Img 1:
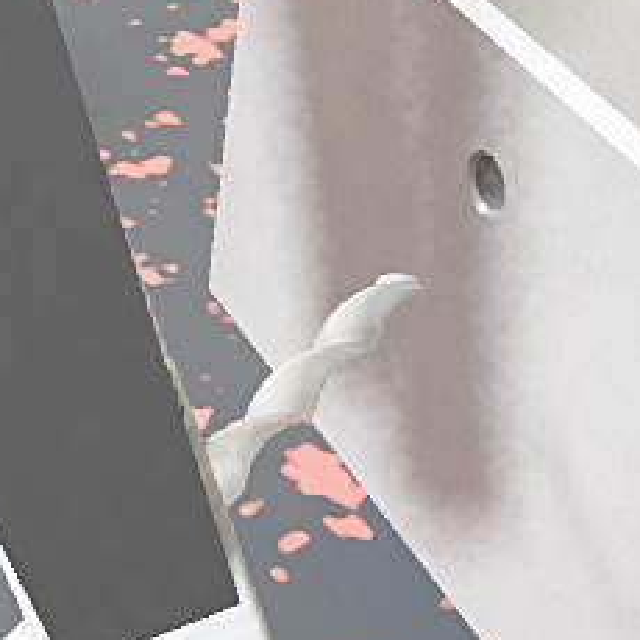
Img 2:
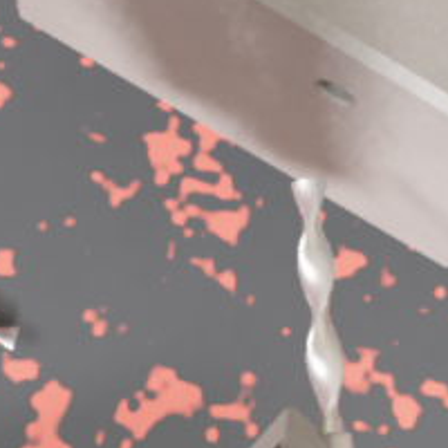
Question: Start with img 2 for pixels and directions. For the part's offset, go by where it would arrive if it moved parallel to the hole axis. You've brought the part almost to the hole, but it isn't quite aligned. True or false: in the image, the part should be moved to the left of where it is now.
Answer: True
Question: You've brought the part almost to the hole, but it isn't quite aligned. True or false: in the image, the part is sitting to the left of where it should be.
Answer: False
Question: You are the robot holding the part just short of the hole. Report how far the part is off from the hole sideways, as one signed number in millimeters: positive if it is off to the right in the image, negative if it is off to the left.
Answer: +3 mm
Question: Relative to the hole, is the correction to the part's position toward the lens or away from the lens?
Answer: Toward the lens
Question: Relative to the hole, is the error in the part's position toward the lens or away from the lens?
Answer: Away from the lens
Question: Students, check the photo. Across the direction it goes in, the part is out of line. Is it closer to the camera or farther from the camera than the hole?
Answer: Farther
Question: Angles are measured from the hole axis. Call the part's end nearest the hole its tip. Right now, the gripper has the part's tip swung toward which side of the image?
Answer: Left
